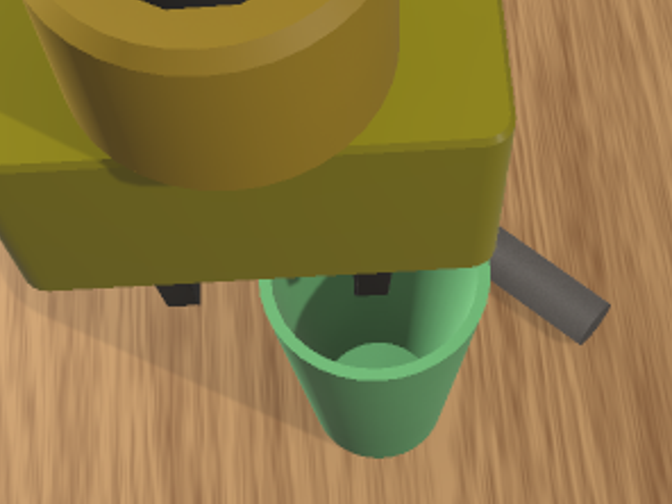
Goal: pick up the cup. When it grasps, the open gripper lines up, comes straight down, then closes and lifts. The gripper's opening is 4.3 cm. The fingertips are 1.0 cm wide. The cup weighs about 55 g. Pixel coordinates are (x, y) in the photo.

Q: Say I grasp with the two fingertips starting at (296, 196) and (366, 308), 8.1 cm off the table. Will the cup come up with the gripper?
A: Yes.
